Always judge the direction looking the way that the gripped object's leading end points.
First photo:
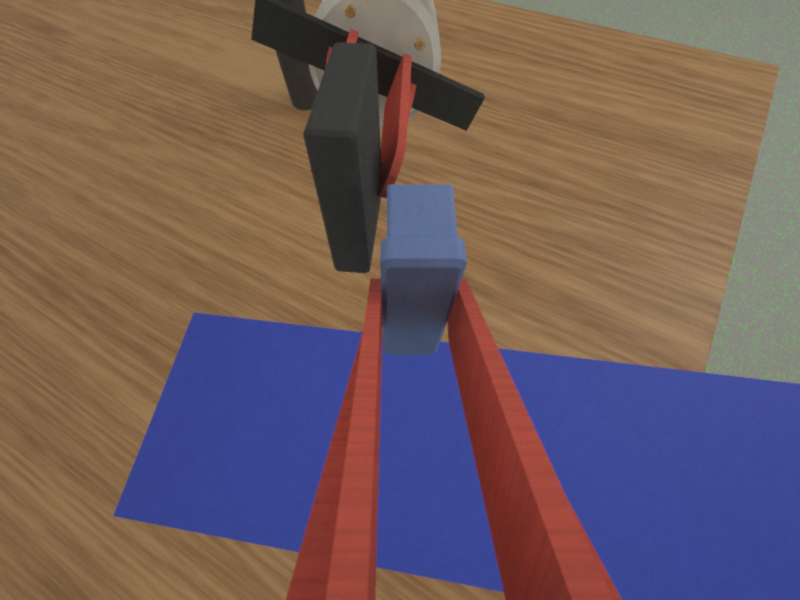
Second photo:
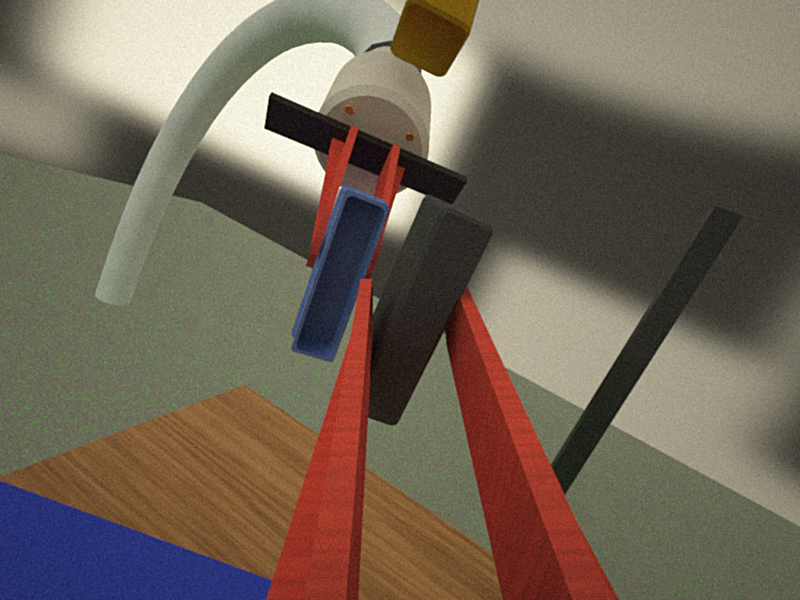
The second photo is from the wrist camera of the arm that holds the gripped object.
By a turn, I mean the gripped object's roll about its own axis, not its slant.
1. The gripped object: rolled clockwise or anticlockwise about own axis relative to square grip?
clockwise
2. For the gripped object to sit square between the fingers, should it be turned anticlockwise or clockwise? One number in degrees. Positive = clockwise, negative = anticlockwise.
-22
